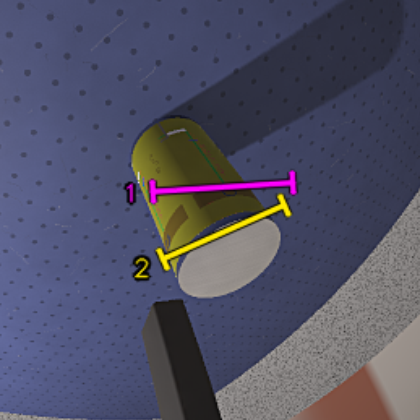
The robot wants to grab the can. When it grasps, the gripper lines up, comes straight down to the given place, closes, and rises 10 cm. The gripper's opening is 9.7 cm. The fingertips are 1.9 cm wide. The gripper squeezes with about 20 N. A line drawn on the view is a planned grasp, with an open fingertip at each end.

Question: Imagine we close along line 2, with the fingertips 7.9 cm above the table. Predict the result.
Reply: It slips out as the fingers close.
